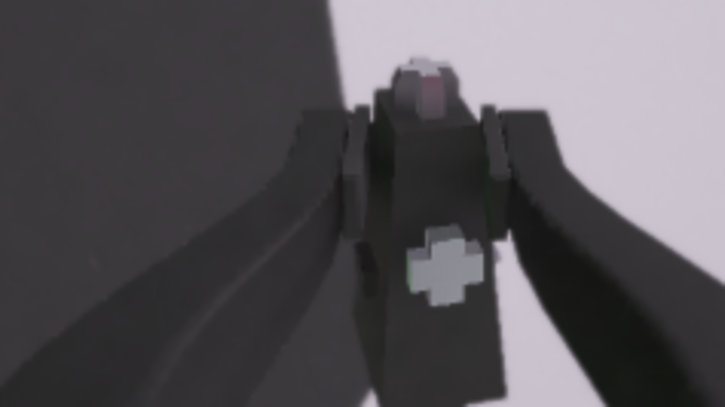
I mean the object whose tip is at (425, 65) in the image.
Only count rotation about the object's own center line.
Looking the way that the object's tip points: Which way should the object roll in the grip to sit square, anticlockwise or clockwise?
anticlockwise
